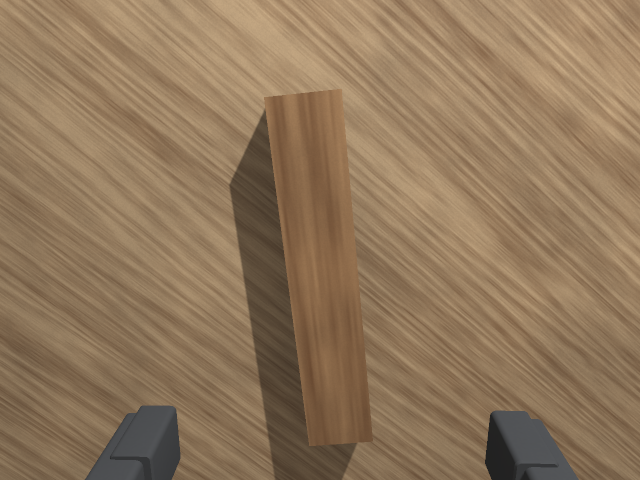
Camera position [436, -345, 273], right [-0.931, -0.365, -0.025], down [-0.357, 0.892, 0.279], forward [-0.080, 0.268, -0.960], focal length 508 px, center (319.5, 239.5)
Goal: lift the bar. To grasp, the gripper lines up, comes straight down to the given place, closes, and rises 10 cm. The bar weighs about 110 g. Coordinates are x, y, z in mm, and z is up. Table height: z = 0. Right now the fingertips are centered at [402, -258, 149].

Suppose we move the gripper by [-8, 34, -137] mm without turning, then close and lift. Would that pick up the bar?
Yes.

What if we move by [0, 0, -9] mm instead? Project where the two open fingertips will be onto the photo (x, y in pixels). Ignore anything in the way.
[188, 413] and [477, 417]

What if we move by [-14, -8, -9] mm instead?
[239, 407] and [532, 411]

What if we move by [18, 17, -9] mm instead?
[116, 440] and [400, 445]

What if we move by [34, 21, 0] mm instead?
[47, 452] and [346, 457]

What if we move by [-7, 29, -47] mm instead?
[208, 419] and [433, 422]

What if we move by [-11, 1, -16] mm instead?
[226, 416] and [503, 420]

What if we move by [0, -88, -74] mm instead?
[302, 126] and [534, 126]
